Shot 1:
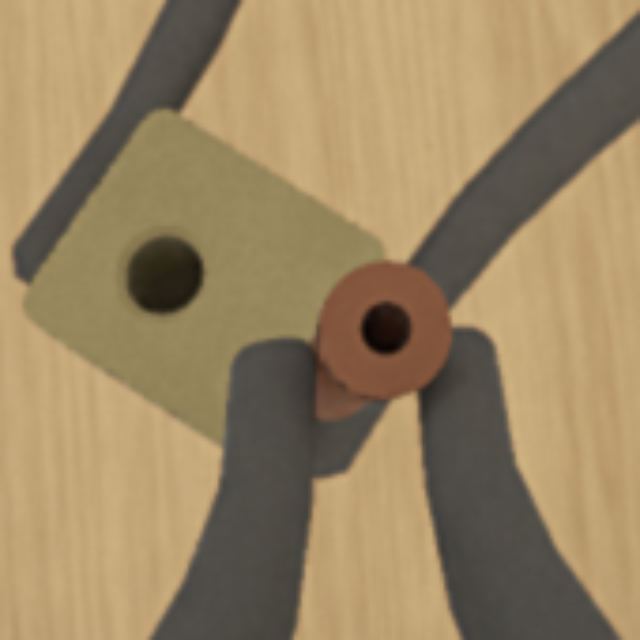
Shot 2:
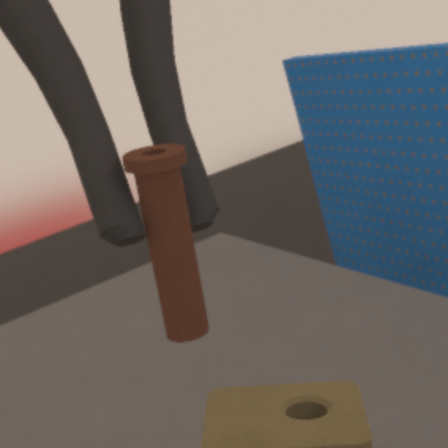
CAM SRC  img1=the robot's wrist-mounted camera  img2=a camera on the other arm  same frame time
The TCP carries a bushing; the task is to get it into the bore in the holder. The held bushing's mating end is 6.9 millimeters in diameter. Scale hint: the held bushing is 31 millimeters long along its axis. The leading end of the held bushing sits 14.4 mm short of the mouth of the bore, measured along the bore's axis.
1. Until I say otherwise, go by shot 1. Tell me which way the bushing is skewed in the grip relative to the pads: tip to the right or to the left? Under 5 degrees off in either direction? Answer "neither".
left
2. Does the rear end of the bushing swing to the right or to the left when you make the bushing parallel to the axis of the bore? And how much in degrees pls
left, 8 degrees
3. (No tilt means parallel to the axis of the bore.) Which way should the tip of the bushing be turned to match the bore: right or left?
Right
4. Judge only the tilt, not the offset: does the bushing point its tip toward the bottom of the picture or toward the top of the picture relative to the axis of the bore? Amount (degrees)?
down, 1 degree
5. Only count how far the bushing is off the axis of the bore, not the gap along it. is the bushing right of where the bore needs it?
yes
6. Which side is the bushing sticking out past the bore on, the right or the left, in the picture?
right
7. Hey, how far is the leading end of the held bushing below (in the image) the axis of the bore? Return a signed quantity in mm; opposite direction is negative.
+10.1
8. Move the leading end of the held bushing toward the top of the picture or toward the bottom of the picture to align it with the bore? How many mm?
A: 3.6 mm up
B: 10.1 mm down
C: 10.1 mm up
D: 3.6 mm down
C
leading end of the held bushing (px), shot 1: [332, 376]
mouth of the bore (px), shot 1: [164, 274]
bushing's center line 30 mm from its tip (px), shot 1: [385, 329]
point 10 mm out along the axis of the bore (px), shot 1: [152, 258]
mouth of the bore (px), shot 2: [306, 407]
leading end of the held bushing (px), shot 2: [188, 331]
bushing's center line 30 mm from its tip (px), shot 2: [154, 156]
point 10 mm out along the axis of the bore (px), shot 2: [305, 352]
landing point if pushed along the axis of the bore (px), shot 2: [192, 412]
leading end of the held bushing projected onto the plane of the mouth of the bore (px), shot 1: [335, 390]
